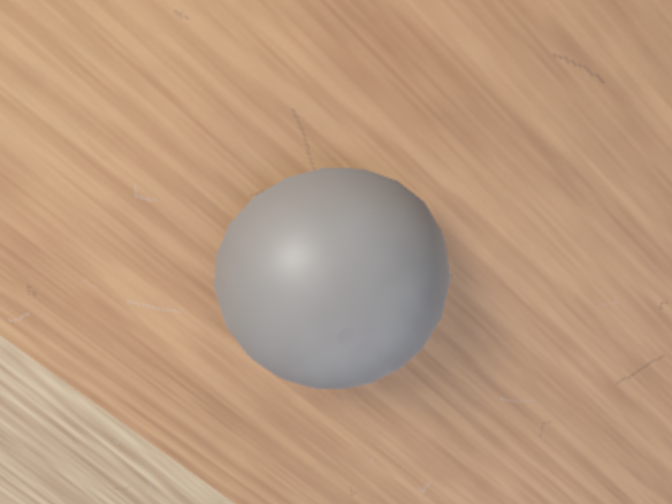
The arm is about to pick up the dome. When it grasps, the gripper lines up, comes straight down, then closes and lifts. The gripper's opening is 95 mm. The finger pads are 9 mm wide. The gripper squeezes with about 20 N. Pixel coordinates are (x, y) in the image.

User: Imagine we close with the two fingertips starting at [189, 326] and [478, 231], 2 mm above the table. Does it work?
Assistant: Yes
